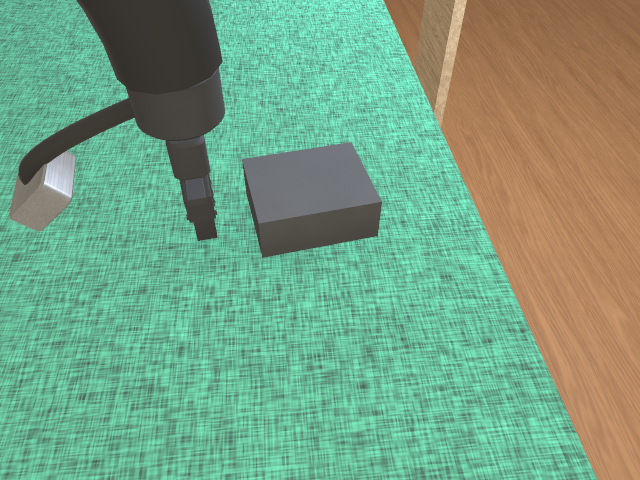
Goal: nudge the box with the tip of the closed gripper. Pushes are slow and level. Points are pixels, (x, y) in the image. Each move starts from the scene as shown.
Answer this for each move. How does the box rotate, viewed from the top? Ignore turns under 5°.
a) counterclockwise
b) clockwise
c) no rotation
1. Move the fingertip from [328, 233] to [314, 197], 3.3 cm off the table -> c
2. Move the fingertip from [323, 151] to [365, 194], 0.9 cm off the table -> b
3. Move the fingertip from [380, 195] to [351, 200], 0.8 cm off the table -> c
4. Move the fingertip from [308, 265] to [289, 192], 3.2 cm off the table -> b
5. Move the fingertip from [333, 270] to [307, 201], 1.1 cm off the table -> c
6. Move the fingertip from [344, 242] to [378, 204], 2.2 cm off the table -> a
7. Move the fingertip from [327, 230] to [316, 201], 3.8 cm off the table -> c
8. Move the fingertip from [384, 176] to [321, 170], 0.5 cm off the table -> a
